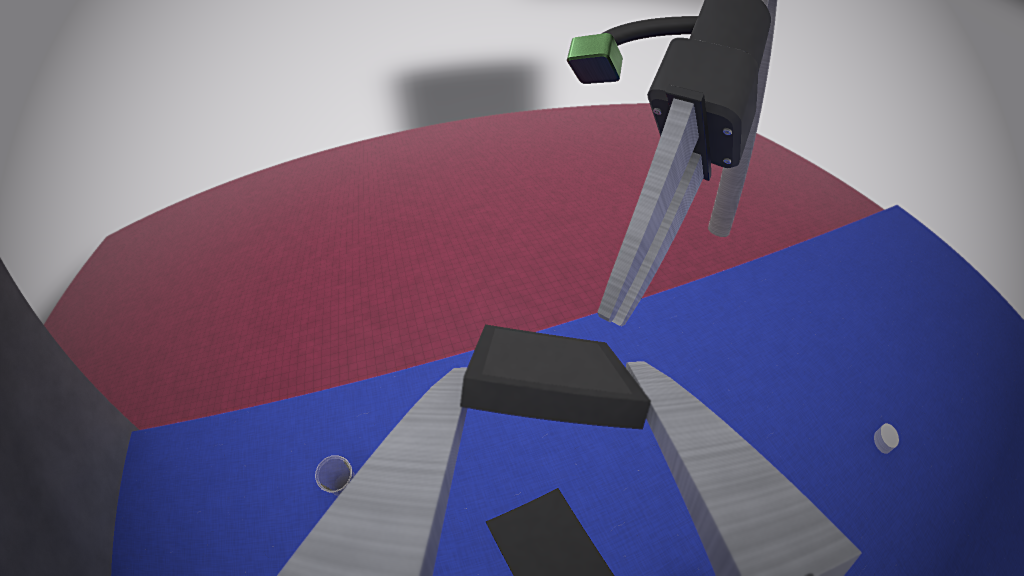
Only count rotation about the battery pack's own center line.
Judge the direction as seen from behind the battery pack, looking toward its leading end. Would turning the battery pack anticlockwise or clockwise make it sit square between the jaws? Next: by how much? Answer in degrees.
Anticlockwise, 10.6°
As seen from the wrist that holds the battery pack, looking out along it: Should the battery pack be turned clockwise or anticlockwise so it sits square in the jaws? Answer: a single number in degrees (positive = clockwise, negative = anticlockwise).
-10.6
